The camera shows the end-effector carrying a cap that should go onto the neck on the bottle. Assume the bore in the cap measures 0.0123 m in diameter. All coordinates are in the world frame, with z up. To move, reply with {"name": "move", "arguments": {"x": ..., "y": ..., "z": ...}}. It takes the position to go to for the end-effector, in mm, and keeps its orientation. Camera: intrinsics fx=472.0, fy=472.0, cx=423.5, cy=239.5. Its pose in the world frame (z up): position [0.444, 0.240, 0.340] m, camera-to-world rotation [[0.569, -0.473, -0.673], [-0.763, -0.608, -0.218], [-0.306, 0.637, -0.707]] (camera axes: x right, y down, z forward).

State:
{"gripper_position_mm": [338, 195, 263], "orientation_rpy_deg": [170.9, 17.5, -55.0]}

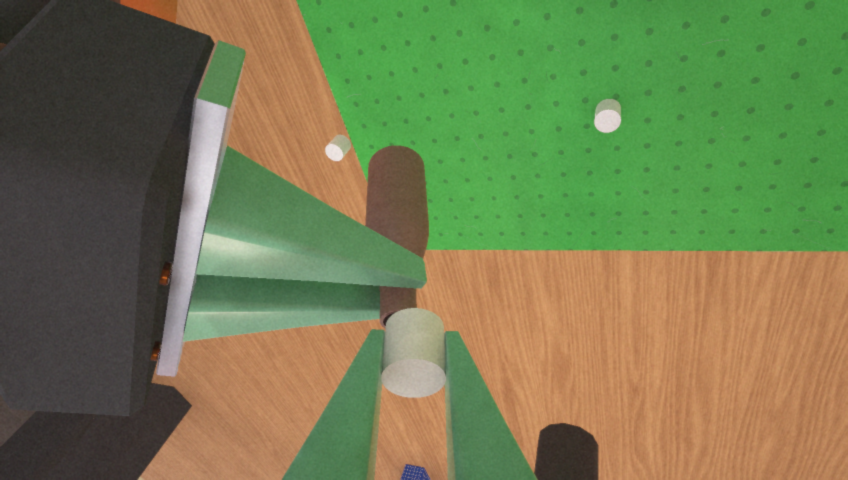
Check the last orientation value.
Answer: [170.9, 17.5, -55.0]

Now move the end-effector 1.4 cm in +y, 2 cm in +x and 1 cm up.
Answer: {"name": "move", "arguments": {"x": 358, "y": 209, "z": 273}}
